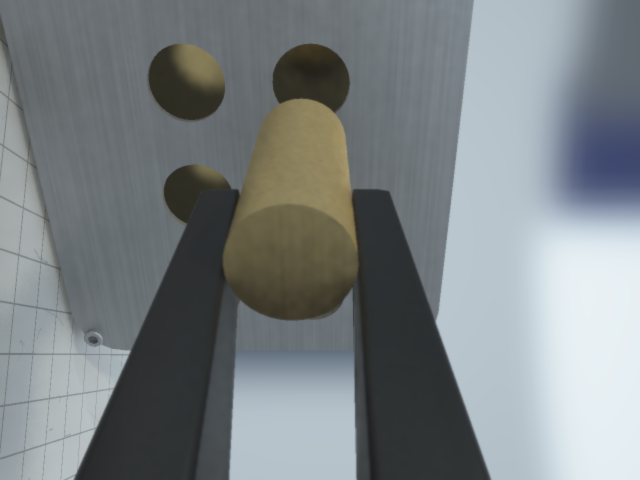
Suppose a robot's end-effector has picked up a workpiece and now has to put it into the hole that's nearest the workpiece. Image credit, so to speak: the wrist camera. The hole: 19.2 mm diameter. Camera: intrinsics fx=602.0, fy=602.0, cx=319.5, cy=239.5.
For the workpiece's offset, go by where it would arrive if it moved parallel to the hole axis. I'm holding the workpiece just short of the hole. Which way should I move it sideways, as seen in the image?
Right.
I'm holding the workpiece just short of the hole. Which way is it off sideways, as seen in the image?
Left.
